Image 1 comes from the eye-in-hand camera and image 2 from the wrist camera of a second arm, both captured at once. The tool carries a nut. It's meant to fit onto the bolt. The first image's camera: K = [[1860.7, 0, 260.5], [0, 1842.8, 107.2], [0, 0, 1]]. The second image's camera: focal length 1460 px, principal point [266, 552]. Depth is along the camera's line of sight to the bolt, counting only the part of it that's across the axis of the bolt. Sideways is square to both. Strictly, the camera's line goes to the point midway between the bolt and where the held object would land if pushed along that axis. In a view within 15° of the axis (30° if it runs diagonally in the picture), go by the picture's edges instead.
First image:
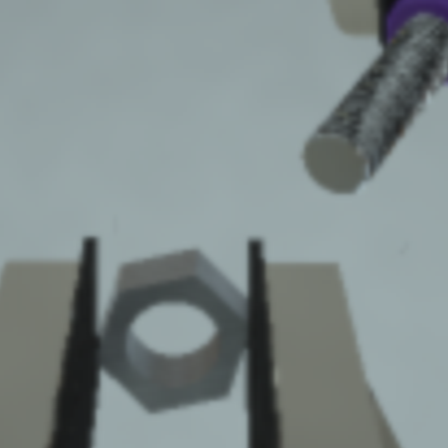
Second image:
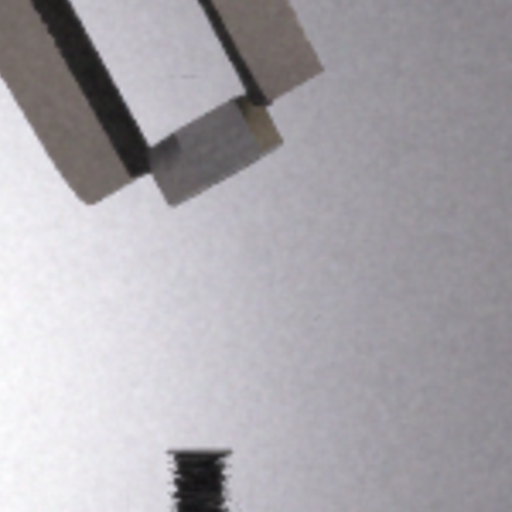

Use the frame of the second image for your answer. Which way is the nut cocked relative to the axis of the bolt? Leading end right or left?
right
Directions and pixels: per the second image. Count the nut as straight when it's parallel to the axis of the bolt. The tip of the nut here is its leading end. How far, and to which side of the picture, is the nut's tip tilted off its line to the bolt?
29° to the right
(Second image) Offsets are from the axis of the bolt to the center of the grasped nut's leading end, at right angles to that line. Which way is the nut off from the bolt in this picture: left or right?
right
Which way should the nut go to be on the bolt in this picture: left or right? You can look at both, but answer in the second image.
left
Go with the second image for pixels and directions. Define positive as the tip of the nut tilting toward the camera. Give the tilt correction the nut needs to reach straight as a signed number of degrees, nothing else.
10
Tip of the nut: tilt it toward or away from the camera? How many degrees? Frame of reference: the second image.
Toward, 10°
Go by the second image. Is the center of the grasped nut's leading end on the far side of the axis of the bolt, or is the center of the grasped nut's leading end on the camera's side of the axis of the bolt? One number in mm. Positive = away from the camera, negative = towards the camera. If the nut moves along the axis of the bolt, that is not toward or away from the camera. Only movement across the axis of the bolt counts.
-1
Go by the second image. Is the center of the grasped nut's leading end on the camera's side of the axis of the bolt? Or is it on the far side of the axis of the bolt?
camera's side
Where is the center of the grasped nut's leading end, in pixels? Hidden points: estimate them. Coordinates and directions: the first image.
[174, 314]
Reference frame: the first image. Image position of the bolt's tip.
[334, 165]
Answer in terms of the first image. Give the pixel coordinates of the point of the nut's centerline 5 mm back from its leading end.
[173, 344]
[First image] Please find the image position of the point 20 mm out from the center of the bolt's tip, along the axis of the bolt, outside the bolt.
[223, 304]
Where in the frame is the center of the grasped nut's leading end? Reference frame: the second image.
[228, 177]
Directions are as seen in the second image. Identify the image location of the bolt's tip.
[199, 449]
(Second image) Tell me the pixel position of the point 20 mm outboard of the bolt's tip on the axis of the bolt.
[198, 211]
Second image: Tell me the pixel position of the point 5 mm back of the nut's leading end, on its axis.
[198, 122]
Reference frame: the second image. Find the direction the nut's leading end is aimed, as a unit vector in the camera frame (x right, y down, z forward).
[0.48, 0.85, 0.22]
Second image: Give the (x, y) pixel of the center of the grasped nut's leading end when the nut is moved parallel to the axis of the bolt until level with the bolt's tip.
[229, 449]
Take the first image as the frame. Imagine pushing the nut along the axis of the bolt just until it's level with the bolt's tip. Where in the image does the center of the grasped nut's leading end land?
[305, 155]
